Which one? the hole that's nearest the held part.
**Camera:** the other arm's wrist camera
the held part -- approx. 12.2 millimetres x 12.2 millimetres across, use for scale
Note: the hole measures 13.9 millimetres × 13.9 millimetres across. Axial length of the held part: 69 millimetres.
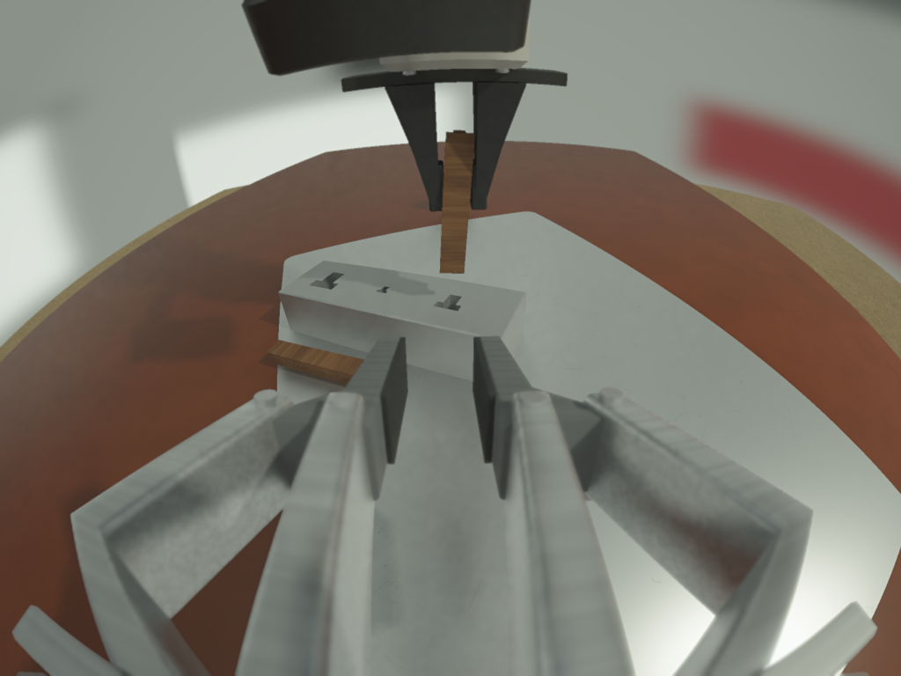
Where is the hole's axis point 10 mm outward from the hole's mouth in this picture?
(449, 285)
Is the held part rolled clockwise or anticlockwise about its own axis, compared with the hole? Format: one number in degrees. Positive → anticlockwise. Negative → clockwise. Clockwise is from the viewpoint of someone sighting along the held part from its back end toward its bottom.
25.4
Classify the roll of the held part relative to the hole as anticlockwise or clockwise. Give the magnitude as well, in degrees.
anticlockwise, 25.4°
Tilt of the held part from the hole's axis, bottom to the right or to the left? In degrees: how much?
left, 5.5°
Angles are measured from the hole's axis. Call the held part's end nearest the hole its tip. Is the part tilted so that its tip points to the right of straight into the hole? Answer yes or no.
no
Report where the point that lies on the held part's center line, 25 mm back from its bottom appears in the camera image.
(454, 222)
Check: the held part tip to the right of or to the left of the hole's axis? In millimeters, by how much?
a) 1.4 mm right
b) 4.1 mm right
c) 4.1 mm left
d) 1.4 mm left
a
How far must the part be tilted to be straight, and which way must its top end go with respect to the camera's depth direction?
2.7 degrees, top end away from the camera
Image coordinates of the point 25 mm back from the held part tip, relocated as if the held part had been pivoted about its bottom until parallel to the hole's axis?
(449, 221)
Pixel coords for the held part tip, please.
(451, 267)
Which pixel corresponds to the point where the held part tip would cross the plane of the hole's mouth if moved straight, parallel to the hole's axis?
(453, 296)
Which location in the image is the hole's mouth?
(450, 301)
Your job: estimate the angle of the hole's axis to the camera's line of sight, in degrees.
58.6°
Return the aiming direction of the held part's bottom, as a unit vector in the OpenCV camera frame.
[-0.06, 0.78, 0.62]
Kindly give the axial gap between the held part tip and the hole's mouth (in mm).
17.5 mm
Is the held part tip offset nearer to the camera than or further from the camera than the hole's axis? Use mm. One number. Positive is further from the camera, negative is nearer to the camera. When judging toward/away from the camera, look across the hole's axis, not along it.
4.9
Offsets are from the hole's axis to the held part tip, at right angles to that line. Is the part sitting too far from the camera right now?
Yes
